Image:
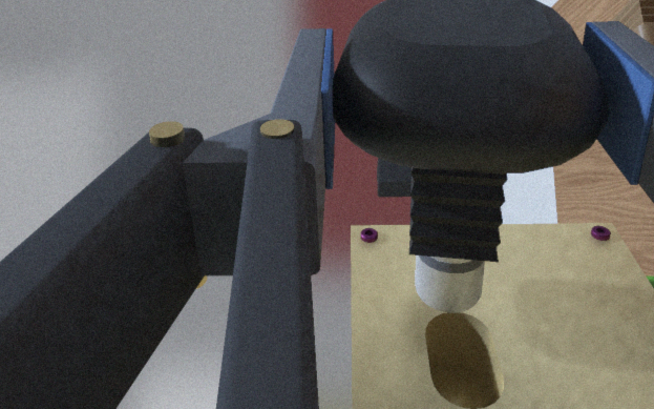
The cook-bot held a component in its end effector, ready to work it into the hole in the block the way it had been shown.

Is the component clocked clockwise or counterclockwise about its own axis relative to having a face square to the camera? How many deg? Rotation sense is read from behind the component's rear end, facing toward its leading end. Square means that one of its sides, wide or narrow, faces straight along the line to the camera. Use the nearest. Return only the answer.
Counterclockwise, 3.2°

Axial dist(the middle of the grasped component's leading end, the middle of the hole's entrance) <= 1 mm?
No
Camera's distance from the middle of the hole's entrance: 15.5 cm
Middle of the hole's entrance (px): (462, 356)
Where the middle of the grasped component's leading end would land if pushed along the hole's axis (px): (445, 304)
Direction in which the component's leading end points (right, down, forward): [0.04, 0.90, 0.43]
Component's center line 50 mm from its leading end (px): (459, 91)

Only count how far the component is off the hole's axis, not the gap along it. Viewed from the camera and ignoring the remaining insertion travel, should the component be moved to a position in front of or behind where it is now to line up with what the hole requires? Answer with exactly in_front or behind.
in_front

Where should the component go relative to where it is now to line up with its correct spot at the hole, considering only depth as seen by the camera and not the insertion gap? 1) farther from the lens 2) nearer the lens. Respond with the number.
2

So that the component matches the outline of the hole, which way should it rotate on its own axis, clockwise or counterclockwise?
Counterclockwise

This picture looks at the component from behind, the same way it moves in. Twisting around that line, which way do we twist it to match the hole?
Counterclockwise.

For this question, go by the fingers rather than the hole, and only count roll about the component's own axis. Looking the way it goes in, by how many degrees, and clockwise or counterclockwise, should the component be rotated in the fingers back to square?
It should be rotated 7.8° counterclockwise back to square.
